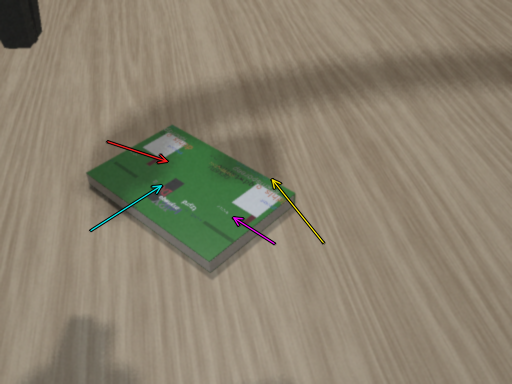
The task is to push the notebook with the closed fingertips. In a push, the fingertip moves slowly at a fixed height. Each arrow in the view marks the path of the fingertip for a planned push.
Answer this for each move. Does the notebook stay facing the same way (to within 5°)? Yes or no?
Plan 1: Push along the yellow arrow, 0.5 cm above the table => No
